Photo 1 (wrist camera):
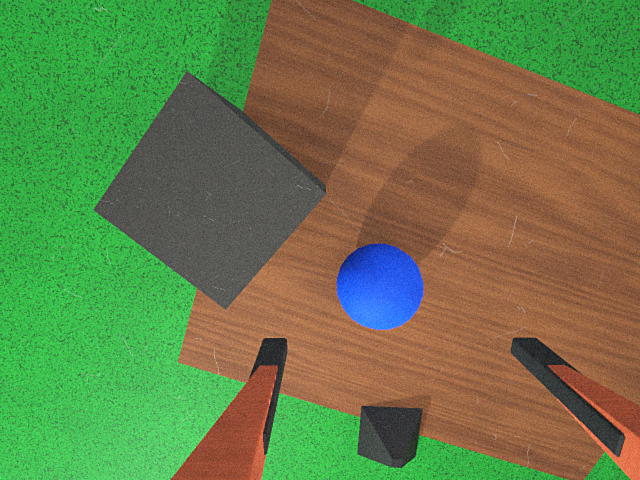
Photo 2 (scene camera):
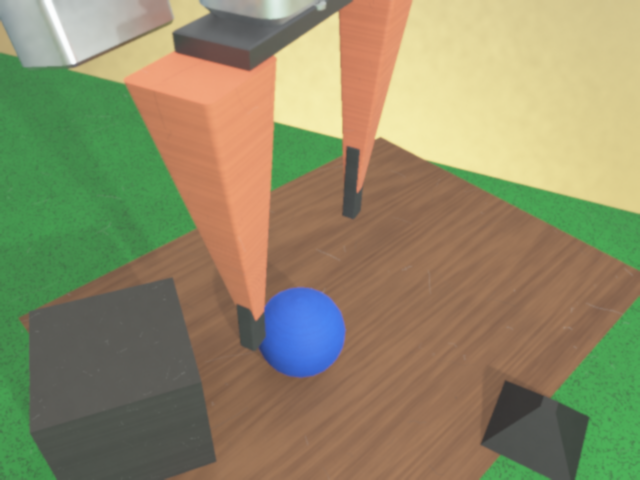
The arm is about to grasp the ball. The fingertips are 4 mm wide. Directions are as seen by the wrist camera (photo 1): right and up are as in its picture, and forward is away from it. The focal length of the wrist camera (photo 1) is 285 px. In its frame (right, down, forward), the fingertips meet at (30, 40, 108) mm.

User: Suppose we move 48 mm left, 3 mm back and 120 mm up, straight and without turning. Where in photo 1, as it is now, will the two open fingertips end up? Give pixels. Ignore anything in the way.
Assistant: (156, 24) and (384, 19)

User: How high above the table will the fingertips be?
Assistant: 44 mm

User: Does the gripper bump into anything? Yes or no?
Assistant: Yes

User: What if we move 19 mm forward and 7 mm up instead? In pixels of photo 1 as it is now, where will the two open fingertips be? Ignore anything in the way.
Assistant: (292, 314) and (482, 313)

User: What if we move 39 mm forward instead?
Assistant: (296, 317) and (459, 317)
